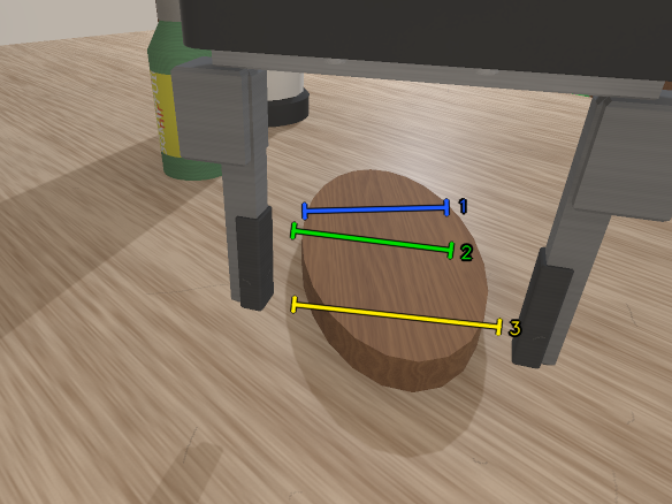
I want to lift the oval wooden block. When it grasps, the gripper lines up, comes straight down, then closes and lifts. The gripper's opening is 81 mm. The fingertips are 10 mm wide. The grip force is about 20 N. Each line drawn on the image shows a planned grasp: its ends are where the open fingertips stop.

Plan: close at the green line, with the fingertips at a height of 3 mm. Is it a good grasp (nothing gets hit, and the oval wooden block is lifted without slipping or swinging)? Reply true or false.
false
